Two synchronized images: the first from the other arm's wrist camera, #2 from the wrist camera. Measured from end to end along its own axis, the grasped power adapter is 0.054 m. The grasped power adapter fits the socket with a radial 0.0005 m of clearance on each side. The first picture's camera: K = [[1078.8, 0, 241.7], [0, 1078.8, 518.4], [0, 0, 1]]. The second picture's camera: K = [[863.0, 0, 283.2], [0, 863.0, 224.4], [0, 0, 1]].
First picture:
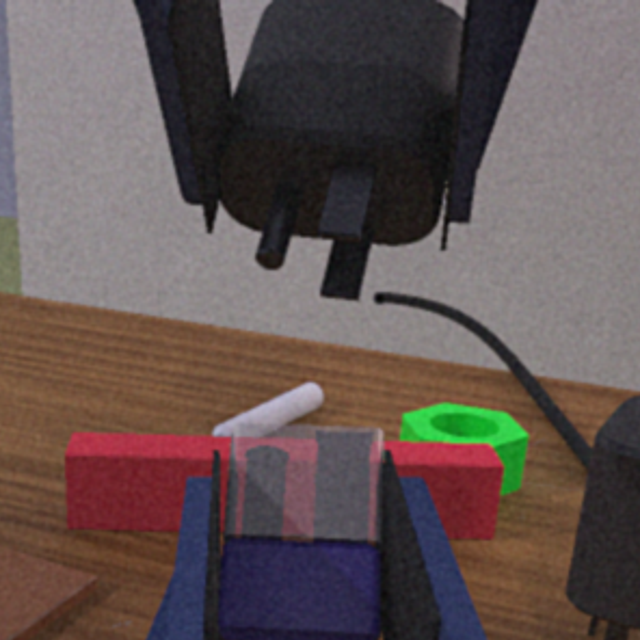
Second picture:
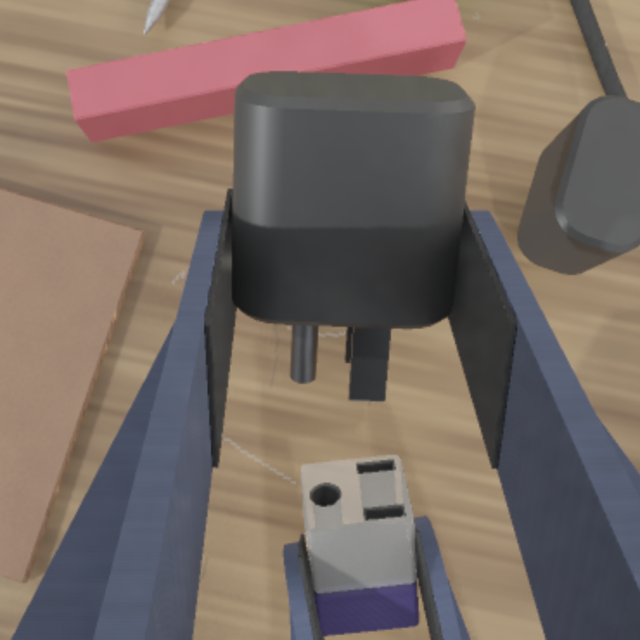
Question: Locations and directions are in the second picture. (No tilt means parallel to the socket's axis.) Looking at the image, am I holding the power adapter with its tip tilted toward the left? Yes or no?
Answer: Yes
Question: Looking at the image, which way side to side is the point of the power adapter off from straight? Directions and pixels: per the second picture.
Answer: Left
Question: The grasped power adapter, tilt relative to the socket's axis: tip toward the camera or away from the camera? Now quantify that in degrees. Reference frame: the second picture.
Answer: 6° toward
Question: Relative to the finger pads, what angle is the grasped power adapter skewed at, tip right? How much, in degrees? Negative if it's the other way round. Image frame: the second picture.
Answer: -2
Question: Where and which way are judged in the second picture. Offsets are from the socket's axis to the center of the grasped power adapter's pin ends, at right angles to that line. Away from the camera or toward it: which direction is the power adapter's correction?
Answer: Away from the camera.
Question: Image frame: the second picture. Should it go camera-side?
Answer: No.
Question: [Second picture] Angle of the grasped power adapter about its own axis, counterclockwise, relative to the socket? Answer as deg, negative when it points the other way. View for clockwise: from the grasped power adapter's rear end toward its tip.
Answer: -3
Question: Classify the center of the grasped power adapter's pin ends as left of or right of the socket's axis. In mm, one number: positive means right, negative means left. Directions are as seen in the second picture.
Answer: -1.5
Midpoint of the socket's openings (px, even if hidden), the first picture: (307, 457)
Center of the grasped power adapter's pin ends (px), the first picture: (306, 265)
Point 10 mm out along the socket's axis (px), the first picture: (310, 399)
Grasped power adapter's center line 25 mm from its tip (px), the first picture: (335, 156)
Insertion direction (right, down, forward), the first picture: [-0.07, 0.90, -0.43]
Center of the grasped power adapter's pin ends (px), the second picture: (335, 379)
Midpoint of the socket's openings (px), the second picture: (354, 491)
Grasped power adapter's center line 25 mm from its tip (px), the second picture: (343, 251)
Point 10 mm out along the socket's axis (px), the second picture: (350, 453)
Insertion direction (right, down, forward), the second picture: [0.11, 0.89, 0.45]
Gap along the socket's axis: 31.4 mm
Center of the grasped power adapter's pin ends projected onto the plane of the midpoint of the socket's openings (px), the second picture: (348, 508)
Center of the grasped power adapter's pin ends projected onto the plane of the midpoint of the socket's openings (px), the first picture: (296, 442)
